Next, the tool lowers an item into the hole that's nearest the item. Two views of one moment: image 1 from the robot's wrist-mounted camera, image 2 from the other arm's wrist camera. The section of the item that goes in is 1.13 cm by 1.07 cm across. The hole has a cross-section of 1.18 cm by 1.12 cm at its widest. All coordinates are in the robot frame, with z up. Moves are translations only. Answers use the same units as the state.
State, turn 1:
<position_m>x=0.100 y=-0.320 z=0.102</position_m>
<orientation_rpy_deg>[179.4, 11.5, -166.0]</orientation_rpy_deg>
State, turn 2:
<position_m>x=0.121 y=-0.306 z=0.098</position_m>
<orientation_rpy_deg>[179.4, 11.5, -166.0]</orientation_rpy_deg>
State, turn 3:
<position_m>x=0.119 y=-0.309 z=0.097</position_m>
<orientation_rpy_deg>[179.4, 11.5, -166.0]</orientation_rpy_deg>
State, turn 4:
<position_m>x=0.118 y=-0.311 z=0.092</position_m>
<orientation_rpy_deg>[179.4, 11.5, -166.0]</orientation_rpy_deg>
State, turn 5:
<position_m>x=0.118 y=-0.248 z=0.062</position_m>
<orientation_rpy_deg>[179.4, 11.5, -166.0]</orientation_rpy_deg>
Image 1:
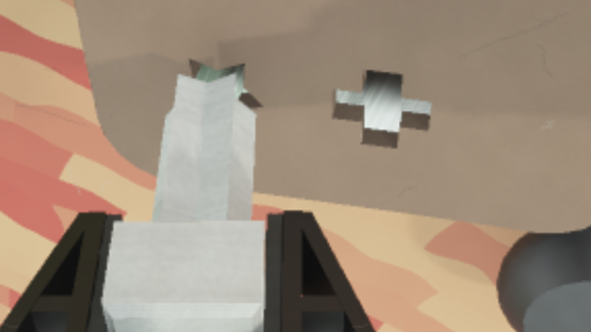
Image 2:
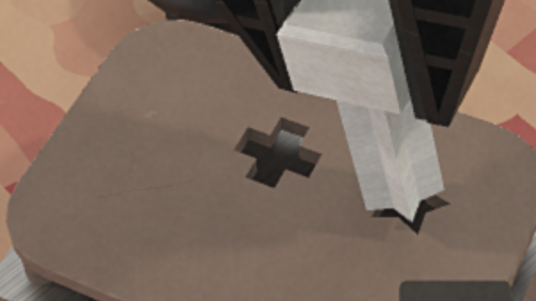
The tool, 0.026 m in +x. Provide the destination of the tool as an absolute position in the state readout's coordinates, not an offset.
x=0.144 y=-0.248 z=0.062
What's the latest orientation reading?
[179.4, 11.5, -166.0]
